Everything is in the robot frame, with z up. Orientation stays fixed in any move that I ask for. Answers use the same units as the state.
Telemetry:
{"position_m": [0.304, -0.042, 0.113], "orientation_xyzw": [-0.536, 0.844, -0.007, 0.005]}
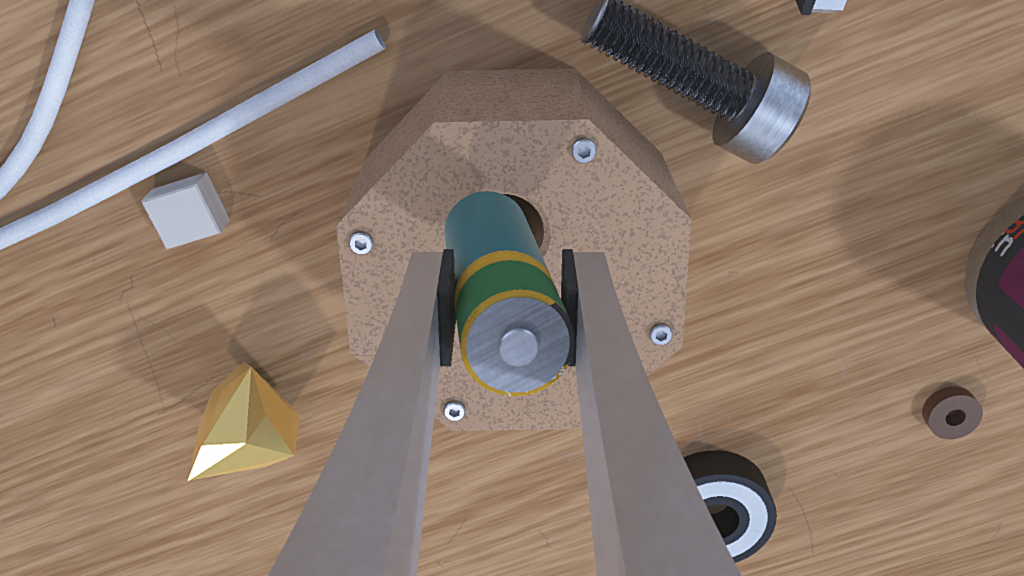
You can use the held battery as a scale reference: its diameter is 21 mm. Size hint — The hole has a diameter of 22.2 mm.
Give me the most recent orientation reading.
[-0.536, 0.844, -0.007, 0.005]
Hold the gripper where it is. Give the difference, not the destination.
[0.000, 0.000, 0.000]
